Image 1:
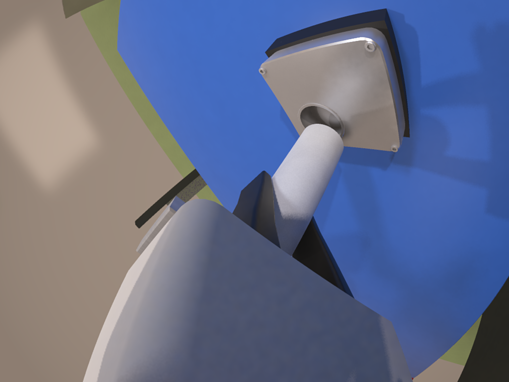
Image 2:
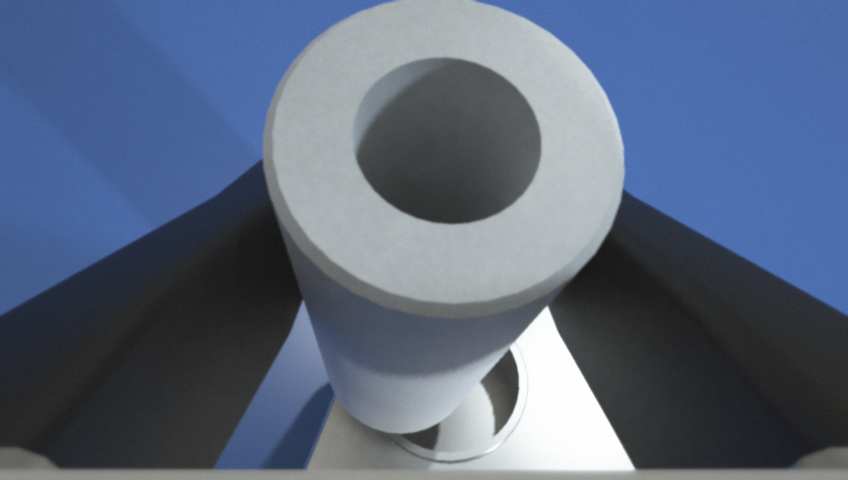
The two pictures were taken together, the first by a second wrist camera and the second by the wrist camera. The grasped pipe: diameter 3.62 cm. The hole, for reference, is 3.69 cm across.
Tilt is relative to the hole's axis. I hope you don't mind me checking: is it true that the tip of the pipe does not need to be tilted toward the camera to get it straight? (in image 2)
No
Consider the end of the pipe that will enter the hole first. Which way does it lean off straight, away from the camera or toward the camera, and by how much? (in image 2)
Away from the camera, 9°
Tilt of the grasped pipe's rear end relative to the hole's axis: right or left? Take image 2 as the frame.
right
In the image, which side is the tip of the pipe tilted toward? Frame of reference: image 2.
Left
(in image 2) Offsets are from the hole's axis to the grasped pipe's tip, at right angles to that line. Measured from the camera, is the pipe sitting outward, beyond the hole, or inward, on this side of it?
Outward
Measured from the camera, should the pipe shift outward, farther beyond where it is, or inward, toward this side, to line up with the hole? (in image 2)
Inward
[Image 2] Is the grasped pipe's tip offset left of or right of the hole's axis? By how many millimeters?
left, 11.7 mm
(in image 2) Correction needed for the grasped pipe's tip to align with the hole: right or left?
right
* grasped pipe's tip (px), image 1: (322, 142)
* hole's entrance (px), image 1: (320, 124)
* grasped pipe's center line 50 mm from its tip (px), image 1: (297, 187)
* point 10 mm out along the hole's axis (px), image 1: (315, 132)
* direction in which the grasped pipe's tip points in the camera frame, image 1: [0.53, -0.74, 0.42]
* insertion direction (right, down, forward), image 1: [0.54, -0.80, 0.26]
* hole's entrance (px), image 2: (447, 378)
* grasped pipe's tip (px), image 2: (400, 356)
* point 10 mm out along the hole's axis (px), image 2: (448, 365)
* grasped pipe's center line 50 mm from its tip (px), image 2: (413, 299)
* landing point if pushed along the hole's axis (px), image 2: (401, 369)
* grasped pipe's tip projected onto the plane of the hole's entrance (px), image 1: (326, 134)
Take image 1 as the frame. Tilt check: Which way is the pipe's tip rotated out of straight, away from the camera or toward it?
The tip is rotated 10° away from the camera.
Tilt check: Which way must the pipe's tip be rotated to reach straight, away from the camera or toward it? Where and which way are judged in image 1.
The tip must be rotated 10° toward the camera.
